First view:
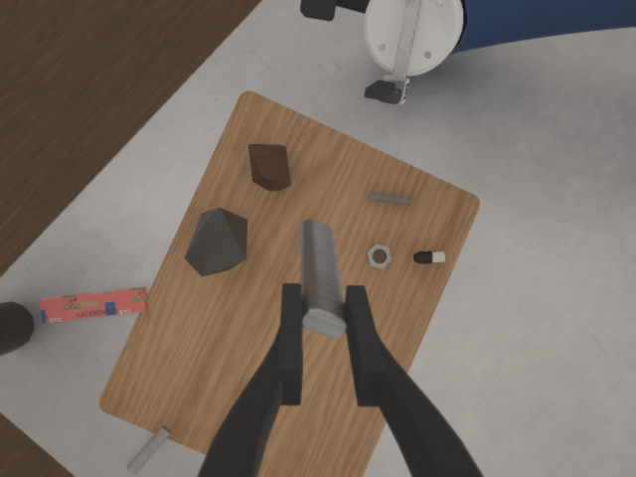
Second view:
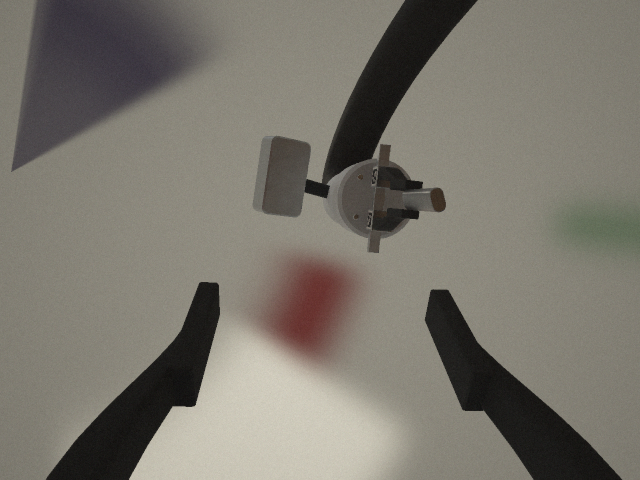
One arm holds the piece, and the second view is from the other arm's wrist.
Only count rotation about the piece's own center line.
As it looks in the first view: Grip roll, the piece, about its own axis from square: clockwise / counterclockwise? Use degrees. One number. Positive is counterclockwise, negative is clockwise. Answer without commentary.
-21.4
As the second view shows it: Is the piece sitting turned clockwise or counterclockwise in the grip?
Counterclockwise
